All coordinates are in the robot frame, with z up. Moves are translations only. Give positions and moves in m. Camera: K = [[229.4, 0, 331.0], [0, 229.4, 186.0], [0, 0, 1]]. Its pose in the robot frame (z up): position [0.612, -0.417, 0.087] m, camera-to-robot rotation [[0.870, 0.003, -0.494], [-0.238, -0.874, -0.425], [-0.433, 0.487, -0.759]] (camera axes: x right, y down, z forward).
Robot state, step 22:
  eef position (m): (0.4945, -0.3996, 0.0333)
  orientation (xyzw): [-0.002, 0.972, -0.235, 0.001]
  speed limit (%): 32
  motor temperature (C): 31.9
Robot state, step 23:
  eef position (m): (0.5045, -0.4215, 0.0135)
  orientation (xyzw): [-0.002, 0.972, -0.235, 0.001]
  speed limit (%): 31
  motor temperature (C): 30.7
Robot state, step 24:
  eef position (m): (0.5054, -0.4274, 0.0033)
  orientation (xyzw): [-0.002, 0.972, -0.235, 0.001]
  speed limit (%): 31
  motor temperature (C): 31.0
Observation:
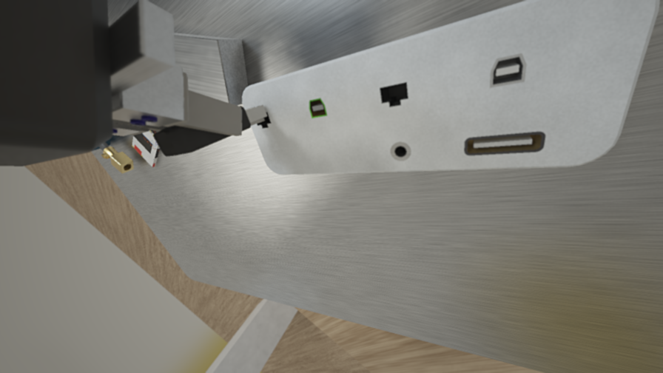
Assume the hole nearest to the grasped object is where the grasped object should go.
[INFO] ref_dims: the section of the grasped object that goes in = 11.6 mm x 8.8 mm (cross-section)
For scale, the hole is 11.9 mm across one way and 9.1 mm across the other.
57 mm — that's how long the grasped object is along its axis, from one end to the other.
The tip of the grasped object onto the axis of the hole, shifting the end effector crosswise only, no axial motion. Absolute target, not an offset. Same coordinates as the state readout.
(0.5054, -0.4320, 0.0033)
